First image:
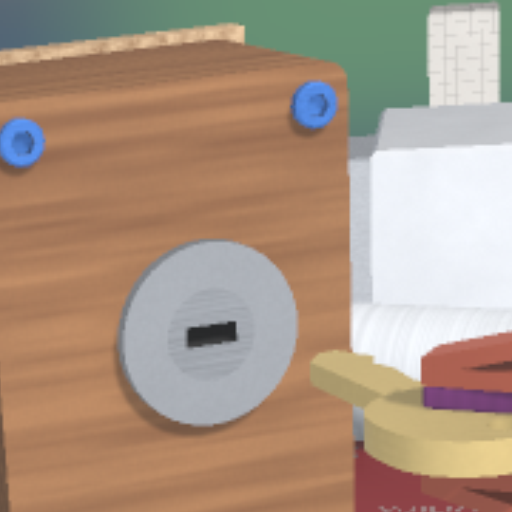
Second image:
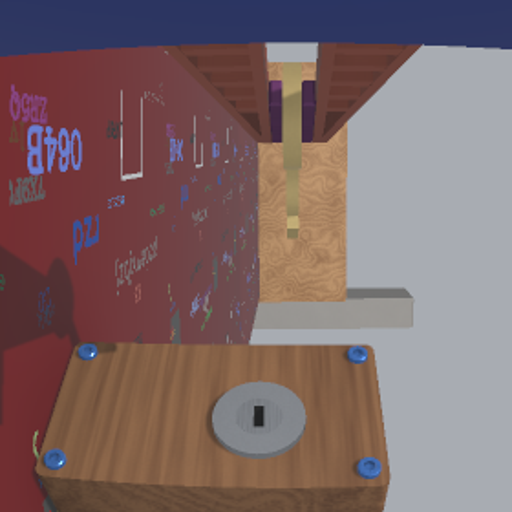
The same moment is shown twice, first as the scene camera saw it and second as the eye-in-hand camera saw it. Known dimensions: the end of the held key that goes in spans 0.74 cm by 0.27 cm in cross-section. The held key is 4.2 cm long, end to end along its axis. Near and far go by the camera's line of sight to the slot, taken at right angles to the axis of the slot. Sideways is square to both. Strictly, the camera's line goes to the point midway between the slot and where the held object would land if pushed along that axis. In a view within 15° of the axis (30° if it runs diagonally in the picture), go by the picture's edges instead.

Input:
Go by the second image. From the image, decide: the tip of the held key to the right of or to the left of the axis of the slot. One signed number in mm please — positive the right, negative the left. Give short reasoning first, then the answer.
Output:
Tip at (292, 235), slot at (258, 416)
Gap along the axis ≈ 57.3 mm
Pushed straight in, it lands at (293, 396)
Its miss has a component of 35.0 px to the right
Scale that way ≈ 3.47 px/mm
Offset = 35.0 / 3.47 = 10.1 mm
Final answer: +10.1
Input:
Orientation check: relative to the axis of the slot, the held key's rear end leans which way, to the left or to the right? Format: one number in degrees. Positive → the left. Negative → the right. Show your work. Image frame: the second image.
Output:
Tip at (292, 235)
30 mm back along its center line: (292, 122)
If it were straight, that would be at (292, 118)
The difference has a component of 0.4 px to the left
At about 4.79 px/mm, that's 0.4 / 4.79 = 0.1 mm
Its rear end leans asin(0.1 / 30) = 0° that way
Final answer: 0
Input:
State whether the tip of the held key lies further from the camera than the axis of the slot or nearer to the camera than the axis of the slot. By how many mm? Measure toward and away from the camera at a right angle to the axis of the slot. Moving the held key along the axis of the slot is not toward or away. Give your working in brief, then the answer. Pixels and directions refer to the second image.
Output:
The second image: tip at (292, 235), slot at (258, 416)
The first image: tip at (327, 362), slot at (211, 334)
Let g be the gap along the axis, d the offset away from the second image's camera, and s the offset to the right in the second image
s ≈ 10.1 mm
In the second image it looks 41.2 mm out along the axis: 0.63 g + 0.78 d - 0.03 s = 41.2
In the first image it looks 13.3 mm out along the axis: 0.42 g - 0.72 d - 0.55 s = 13.3
Solving: g = 57.1 mm, d = 7.1 mm
Final answer: 7.1 mm further
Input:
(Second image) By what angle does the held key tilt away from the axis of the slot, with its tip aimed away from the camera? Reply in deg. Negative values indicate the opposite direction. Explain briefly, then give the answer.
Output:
If it were straight, the held key would be seen about 55° from end-on
It's seen about 51° from end-on
Its rear end leans 55 - 51 = 4° nearer to the camera, so its tip points further from the camera
Final answer: +4
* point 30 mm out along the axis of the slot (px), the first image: (295, 381)
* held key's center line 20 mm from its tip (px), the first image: (414, 401)
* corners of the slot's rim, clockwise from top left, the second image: (254, 405), (264, 405), (263, 426), (253, 426)
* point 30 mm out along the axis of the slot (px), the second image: (254, 341)
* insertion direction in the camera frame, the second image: [0.00, 0.82, 0.57]
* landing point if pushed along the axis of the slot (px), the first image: (158, 274)
